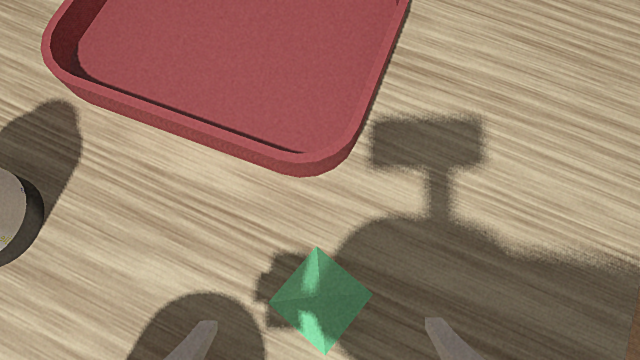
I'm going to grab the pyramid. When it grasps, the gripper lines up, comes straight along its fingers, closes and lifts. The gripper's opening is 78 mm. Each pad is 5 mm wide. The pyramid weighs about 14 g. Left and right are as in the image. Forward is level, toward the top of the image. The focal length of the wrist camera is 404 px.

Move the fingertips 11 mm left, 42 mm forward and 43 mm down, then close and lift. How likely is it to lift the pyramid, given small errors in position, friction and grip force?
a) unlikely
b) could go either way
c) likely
a
